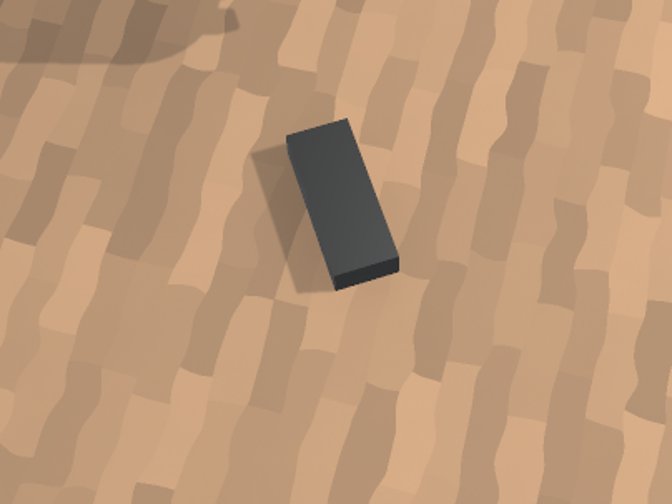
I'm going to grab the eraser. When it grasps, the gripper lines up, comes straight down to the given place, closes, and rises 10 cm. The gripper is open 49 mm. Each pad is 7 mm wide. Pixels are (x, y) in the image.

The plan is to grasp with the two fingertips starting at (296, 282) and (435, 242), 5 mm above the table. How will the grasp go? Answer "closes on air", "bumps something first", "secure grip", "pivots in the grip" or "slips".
secure grip
